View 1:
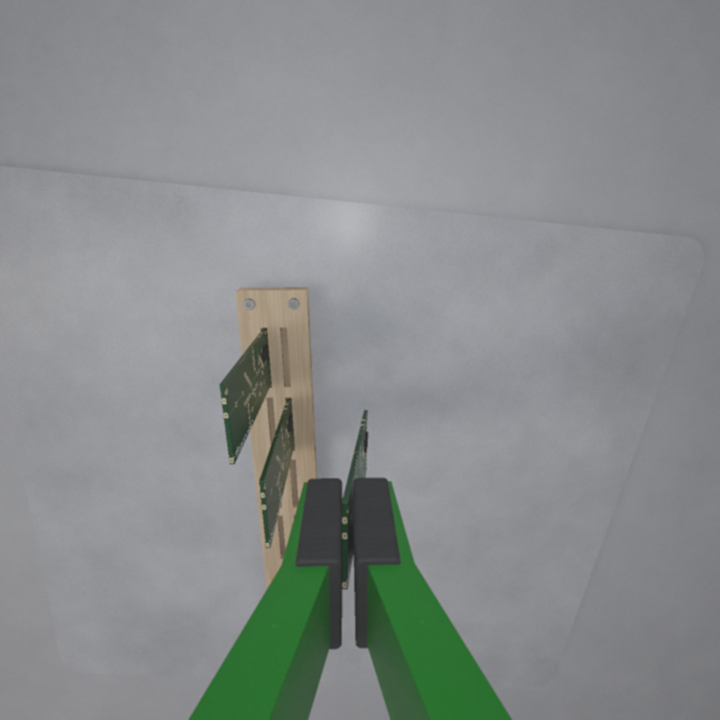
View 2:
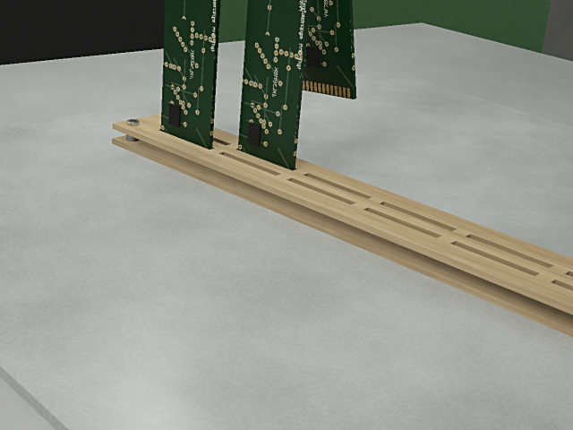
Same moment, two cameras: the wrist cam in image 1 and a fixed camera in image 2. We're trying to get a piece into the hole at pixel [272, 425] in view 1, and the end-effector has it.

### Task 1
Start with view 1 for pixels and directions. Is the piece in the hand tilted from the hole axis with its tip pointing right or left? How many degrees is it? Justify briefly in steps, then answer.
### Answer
Tip at (365, 439)
50 mm back along its center line: (352, 509)
If it were straight, that would be at (372, 523)
The difference has a component of 22.5 px left
At about 3.28 px/mm, that's 22.5 / 3.28 = 6.9 mm
Its tail end leans asin(6.9 / 50) = 8° that way, so its tip points right
So: right, 8 degrees
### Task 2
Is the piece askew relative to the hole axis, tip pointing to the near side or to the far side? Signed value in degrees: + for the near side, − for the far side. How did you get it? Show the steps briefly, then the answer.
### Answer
If it were straight, the piece would be seen about 30° from end-on
It's seen about 25° from end-on
Its tail end leans 30 - 25 = 5° to the near side, so its tip points to the far side
So: -5
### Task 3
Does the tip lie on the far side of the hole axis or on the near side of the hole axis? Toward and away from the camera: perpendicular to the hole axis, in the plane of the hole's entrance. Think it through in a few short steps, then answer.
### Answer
View 1: tip at (365, 439), hole at (272, 425)
View 2: tip at (327, 94), hole at (249, 163)
Let g be the gap along the axis, d the offset away from view 1's camera, and s the offset to the right in view 1
s ≈ 41.5 mm
In view 1 it looks -6.5 mm out along the axis: 0.5 g + 0.85 d - 0.19 s = -6.5
In view 2 it looks 27.8 mm out along the axis: 0.94 g - 0.26 d + 0.2 s = 27.8
Solving: g = 18.2 mm, d = -9.1 mm
So: near side
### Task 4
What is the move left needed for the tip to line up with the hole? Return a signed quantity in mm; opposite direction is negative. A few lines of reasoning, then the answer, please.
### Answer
Tip at (365, 439), hole at (272, 425)
Gap along the axis ≈ 18.1 mm
Pushed straight in, it lands at (363, 419)
Its miss has a component of 90.0 px right
Scale that way ≈ 2.17 px/mm
Offset = 90.0 / 2.17 = 41.5 mm
So: 41.5
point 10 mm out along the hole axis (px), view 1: (268, 436)
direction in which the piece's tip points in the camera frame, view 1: [0.09, -0.23, 0.97]
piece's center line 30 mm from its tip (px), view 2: (323, 13)
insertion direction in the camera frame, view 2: [-0.08, 0.92, 0.37]
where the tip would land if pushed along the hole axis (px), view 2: (322, 140)
